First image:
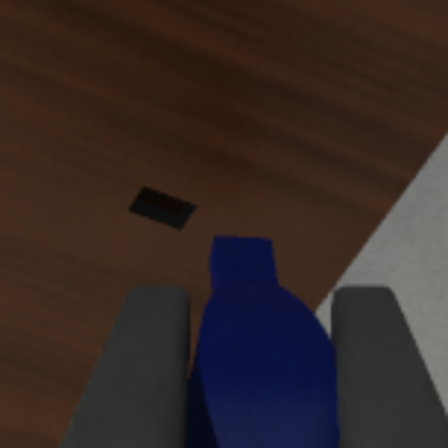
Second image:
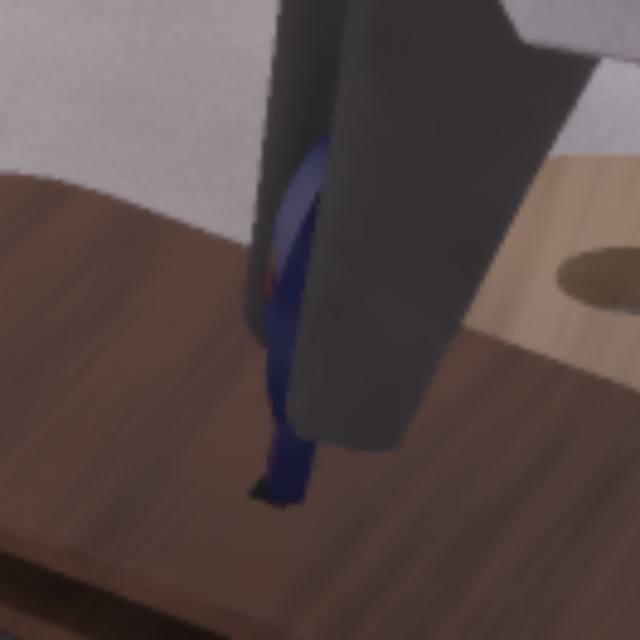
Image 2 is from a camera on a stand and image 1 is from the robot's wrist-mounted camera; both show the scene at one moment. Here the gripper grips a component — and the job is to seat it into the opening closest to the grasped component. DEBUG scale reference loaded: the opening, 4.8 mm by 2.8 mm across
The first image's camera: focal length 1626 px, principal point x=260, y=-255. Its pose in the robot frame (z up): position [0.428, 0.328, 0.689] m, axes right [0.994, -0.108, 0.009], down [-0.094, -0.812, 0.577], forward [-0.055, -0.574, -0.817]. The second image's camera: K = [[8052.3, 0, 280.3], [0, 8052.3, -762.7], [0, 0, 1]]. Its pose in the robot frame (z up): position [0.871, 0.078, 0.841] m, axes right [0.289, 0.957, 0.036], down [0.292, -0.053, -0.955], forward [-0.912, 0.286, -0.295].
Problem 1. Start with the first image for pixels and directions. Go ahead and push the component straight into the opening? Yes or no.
No. Turn the component 20.0 deg clockwise, as seen from its back end. Shift the component 5.7 mm left and 1.7 mm toward the camera. Then slide it straight in.

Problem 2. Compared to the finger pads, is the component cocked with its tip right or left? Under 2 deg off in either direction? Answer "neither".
Left
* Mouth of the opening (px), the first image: x=162, y=208
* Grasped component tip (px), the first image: x=239, y=248
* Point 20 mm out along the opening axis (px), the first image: x=176, y=411
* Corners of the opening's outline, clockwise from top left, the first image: x=143, y=185, x=197, y=205, x=180, y=230, x=126, y=210
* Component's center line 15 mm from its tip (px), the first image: x=259, y=402
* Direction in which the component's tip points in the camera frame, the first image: [-0.10, -0.44, 0.89]
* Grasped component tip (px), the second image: x=283, y=485
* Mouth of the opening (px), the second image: x=277, y=487
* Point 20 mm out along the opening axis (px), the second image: x=342, y=224
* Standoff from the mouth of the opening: 3.6 mm
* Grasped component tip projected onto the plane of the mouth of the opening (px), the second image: x=272, y=532
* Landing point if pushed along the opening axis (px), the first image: x=235, y=216
